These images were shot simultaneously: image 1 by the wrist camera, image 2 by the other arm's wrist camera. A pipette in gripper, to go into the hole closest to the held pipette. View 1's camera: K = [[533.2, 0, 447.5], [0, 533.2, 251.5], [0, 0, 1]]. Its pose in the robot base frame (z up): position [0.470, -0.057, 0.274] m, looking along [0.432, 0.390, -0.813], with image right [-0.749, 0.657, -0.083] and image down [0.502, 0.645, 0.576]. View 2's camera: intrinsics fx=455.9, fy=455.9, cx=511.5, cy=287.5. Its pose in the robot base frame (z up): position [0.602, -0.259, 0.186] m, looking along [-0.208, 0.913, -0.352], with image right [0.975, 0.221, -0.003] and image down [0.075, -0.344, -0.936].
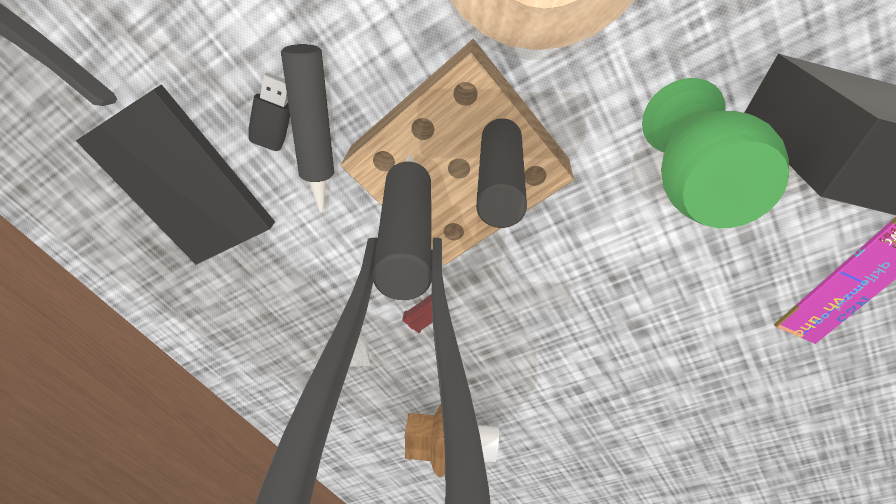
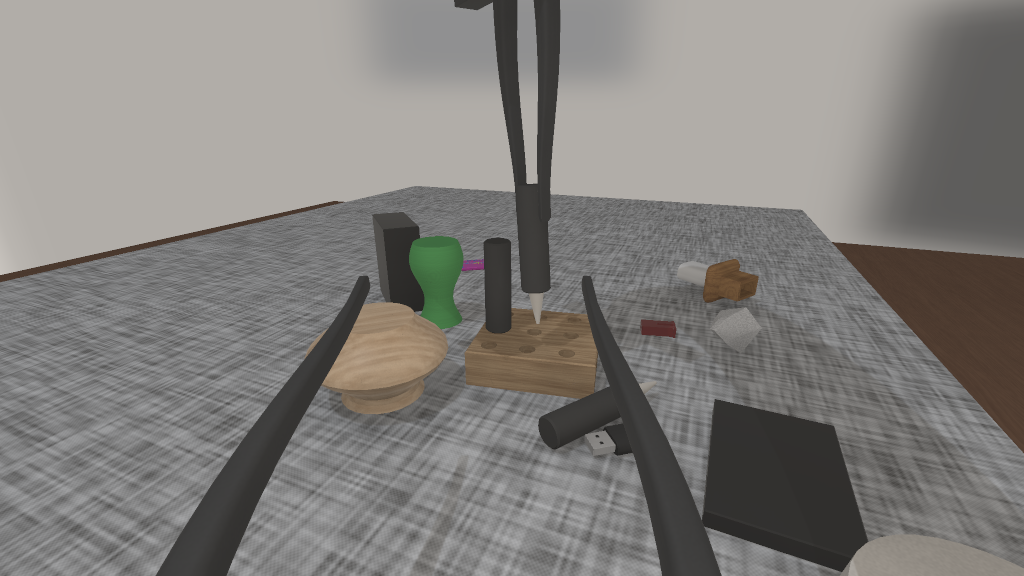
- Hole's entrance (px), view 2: (527, 349)
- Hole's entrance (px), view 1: (422, 129)
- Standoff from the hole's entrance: 0.0178 m

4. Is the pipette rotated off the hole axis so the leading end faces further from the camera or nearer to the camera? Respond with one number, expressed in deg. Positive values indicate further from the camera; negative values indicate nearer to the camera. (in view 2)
-5

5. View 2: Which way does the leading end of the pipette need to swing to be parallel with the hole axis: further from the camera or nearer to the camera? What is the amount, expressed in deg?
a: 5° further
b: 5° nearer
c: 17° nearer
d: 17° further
a

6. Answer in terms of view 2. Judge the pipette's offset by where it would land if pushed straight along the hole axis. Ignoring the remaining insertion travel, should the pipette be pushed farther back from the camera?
No.

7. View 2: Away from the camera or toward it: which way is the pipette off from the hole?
away
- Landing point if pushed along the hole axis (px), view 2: (537, 348)
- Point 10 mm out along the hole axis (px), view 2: (527, 335)
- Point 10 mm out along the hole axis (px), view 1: (420, 138)
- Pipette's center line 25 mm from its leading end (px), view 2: (535, 284)

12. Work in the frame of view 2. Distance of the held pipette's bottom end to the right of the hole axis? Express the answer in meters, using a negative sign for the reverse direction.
0.0065

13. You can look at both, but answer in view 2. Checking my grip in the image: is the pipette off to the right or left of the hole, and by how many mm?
Right, 6.5 mm
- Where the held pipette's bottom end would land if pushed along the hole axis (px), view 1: (415, 140)
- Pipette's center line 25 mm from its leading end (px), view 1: (408, 184)
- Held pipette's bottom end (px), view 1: (409, 157)
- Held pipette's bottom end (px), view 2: (537, 323)

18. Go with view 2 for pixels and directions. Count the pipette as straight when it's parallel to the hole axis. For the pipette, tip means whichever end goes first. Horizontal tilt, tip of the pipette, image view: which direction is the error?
Right

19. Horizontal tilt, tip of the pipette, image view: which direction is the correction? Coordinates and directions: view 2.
Left

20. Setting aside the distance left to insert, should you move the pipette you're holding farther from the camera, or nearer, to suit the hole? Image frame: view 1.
Nearer

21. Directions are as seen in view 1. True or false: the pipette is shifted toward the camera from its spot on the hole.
False

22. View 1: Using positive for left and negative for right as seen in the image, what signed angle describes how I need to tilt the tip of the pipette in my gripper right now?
-6°

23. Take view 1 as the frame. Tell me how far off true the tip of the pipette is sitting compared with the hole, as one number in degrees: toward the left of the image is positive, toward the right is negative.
6°
